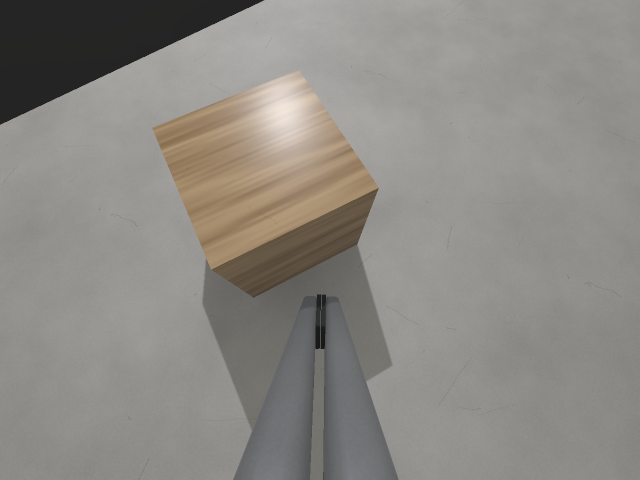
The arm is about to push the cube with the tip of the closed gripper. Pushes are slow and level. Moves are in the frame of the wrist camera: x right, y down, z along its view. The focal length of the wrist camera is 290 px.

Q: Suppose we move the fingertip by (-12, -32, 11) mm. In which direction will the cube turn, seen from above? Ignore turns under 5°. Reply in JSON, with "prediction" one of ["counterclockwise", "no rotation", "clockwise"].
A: {"prediction": "no rotation"}

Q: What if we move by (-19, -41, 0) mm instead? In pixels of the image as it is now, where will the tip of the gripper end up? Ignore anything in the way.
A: (276, 207)

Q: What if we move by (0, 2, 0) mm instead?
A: (321, 311)

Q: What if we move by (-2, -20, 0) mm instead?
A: (316, 257)
